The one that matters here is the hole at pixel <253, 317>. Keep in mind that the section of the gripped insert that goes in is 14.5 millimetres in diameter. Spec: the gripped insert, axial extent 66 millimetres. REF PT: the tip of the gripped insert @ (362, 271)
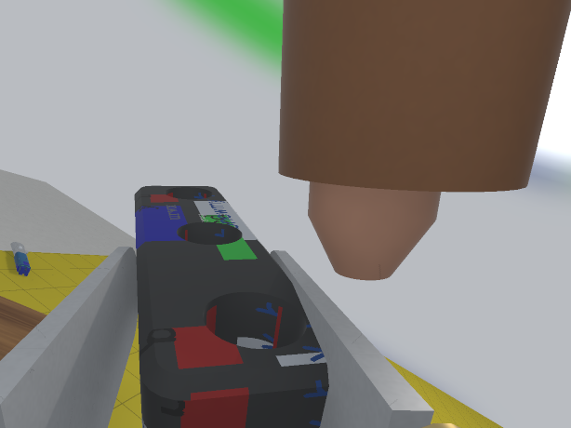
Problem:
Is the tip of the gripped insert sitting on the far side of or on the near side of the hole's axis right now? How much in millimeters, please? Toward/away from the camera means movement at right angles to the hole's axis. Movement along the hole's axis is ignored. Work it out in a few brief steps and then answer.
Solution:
Tip at (362, 271), hole at (253, 317)
Gap along the axis ≈ 10.5 mm
Pushed straight in, it lands at (345, 337)
Its miss has a component of 1.9 px to the near side
Scale that way ≈ 3.69 px/mm
Offset = 1.9 / 3.69 = 0.5 mm
Answer: 0.5 mm to the near side

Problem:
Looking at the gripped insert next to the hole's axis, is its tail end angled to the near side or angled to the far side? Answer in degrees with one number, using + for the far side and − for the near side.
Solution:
5

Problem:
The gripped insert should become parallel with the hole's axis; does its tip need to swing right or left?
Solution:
left

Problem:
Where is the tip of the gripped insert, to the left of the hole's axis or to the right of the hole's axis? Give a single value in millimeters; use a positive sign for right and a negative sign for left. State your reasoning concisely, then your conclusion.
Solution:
Tip at (362, 271), hole at (253, 317)
Gap along the axis ≈ 10.5 mm
Pushed straight in, it lands at (345, 337)
Its miss has a component of 93.6 px right
Scale that way ≈ 7.04 px/mm
Offset = 93.6 / 7.04 = 13.3 mm
Answer: 13.3

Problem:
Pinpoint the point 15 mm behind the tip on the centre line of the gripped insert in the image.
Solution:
(375, 148)

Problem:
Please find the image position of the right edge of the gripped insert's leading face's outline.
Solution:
(391, 272)

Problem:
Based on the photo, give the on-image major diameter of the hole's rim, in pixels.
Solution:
104

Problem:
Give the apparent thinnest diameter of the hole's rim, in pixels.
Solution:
56

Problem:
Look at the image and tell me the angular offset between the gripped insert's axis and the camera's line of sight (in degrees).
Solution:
72

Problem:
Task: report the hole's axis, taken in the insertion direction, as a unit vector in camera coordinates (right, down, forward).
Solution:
[-0.05, 0.89, 0.45]

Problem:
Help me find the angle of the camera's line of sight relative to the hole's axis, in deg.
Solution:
58

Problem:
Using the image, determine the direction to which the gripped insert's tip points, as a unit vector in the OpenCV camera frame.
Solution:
[0.03, 0.94, 0.34]

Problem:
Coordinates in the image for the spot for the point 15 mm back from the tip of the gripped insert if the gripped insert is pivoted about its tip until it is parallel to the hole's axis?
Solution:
(392, 150)
